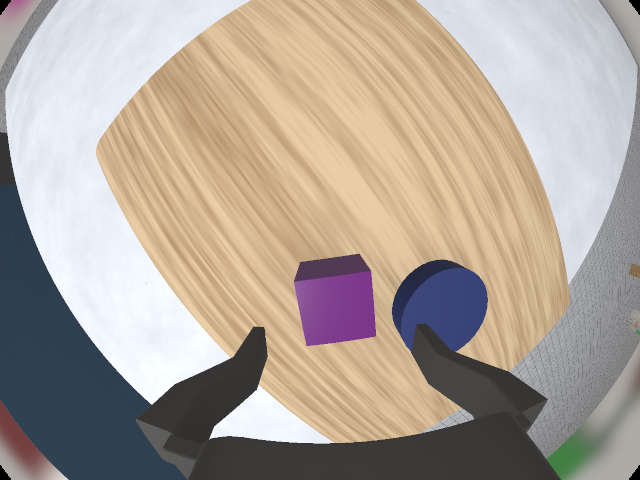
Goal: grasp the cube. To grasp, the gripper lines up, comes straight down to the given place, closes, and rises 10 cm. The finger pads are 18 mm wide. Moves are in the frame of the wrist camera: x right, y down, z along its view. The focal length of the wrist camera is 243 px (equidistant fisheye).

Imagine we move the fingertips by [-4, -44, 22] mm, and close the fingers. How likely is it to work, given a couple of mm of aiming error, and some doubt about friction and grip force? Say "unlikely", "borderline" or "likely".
borderline

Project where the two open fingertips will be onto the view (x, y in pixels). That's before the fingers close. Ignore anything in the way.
[265, 252] and [398, 252]

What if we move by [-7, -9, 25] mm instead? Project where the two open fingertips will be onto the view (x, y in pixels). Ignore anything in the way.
[262, 311] and [388, 311]

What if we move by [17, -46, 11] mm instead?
[301, 251] and [439, 250]

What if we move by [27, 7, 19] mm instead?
[320, 341] and [440, 333]

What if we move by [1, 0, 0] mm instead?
[268, 341] and [415, 338]

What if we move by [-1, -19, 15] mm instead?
[268, 298] and [405, 297]

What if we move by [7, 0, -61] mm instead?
[247, 427] and [495, 402]

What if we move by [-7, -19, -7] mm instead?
[247, 311] and [409, 310]

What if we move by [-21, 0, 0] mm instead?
[227, 339] and [374, 342]
